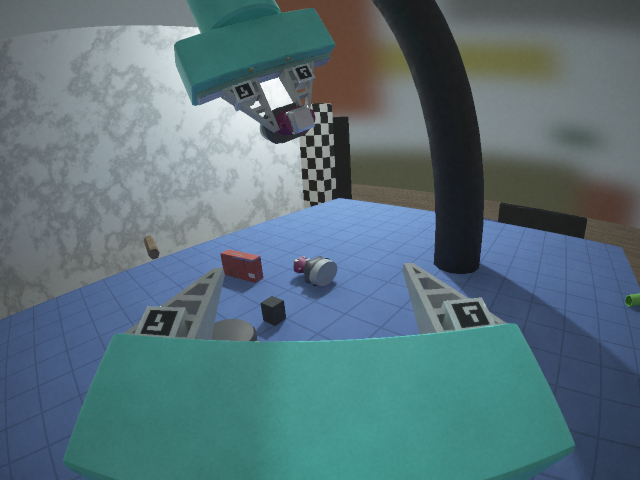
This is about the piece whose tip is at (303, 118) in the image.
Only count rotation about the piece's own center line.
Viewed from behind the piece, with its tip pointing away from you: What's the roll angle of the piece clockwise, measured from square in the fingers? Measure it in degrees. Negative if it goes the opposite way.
0
